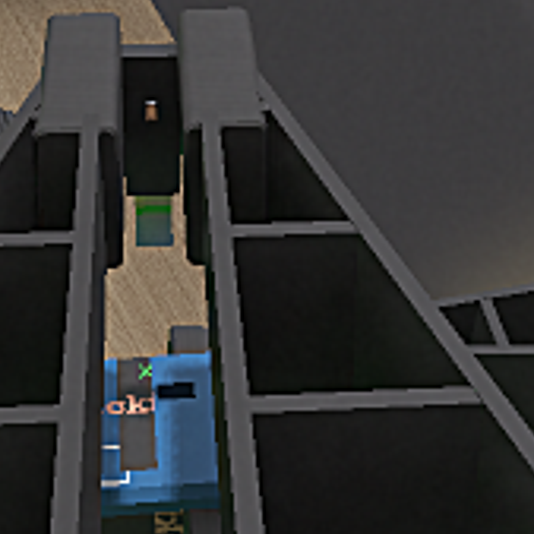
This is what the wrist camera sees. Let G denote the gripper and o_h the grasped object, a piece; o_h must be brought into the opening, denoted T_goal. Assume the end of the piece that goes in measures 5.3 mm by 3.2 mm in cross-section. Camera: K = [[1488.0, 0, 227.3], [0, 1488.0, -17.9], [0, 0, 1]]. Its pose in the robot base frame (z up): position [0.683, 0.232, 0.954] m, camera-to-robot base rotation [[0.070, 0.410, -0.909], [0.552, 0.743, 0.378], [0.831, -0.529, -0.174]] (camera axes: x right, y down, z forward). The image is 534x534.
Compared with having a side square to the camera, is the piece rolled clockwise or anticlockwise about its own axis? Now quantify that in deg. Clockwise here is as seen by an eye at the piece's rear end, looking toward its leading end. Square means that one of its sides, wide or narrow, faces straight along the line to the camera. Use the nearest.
Can't tell exactly from this view: somewhere between 4° clockwise and 28° anticlockwise. A closer look or another angle would help.

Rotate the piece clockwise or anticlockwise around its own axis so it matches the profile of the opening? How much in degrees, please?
Can't tell exactly from this view: somewhere between 10° clockwise and 22° anticlockwise. A closer look or another angle would help.

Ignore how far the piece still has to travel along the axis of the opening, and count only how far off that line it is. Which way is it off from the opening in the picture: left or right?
Left

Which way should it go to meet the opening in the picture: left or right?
Right

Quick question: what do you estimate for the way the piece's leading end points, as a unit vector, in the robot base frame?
[-0.06, 0.83, -0.55]

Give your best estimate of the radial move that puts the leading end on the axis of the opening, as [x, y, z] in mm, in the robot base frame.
[-0.9, 1.3, 2.0]

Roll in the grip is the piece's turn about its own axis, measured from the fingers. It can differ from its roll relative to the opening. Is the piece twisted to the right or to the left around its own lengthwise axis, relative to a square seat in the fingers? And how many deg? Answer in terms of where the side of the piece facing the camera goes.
Hard to tell from this view: probably between 22° left and 10° right. A closer look or another angle would help.

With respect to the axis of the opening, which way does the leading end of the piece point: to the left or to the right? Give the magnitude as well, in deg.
0°
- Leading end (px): (154, 240)
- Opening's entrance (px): (175, 391)
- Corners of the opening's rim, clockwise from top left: (156, 384), (193, 381), (195, 397), (157, 400)
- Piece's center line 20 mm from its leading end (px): (151, 123)
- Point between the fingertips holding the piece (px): (150, 75)
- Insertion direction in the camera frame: [0.01, 0.91, 0.42]
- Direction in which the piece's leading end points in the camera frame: [0.00, 0.89, 0.46]
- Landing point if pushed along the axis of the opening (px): (160, 395)
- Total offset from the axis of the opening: 2.6 mm
